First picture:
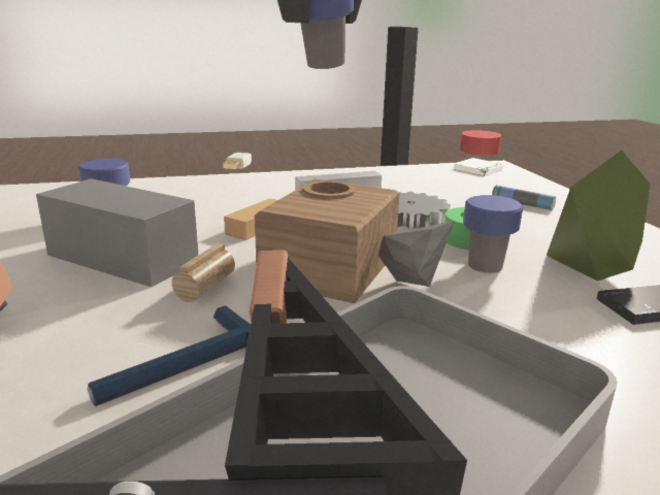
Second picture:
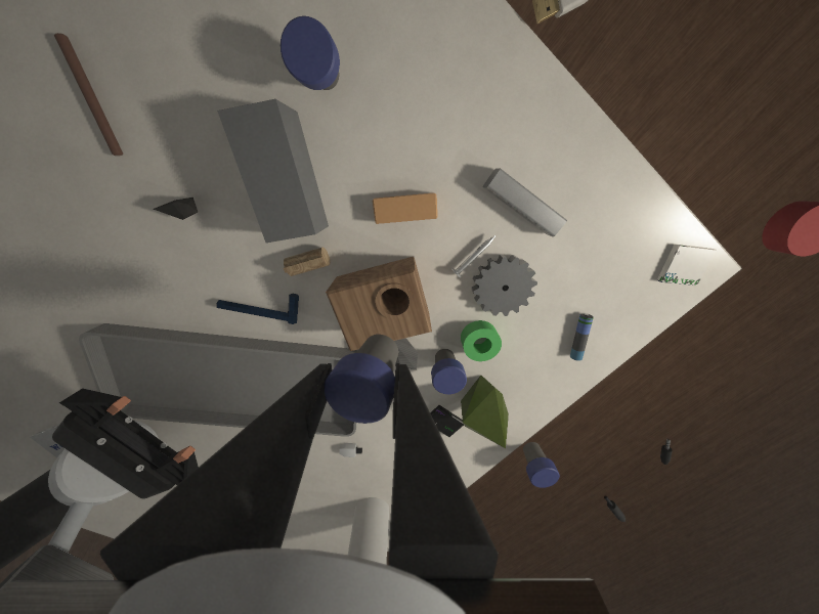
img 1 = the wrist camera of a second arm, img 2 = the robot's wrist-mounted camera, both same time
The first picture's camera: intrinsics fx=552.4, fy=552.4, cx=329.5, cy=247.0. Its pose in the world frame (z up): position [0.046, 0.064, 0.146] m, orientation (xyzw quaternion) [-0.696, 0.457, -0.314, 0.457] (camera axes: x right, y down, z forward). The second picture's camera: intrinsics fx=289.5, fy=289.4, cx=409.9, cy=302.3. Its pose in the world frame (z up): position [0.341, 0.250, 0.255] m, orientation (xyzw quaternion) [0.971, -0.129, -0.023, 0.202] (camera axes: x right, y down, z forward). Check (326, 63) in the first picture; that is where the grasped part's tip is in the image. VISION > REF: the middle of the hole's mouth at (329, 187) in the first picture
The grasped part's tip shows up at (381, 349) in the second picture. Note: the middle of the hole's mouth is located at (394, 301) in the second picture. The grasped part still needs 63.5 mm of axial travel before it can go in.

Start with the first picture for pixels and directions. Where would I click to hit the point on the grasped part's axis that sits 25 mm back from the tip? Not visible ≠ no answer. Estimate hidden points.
(321, 8)
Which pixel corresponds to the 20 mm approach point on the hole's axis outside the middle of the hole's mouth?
(330, 150)
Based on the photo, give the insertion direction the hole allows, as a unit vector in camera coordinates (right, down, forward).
[-0.02, 0.92, 0.38]
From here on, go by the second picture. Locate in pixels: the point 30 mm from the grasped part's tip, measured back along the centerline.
(360, 389)
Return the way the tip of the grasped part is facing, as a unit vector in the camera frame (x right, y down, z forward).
[0.22, -0.44, 0.87]
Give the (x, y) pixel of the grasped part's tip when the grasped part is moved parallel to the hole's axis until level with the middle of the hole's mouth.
(388, 301)
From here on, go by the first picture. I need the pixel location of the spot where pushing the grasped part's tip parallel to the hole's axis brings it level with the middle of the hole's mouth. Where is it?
(324, 189)
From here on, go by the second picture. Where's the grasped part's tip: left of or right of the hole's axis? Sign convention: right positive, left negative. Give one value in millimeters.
-4
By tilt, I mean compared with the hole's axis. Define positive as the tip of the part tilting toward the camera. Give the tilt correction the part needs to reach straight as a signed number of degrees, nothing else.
-5
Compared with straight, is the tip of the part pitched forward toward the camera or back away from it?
The tip is pitched forward toward the camera.
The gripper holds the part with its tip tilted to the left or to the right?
The tip is tilted to the right.
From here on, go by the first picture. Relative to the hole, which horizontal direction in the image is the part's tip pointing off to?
Right
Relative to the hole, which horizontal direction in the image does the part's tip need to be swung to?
Left
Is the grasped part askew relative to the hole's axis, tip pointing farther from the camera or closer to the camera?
Farther
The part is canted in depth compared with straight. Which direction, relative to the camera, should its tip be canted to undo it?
Toward the camera
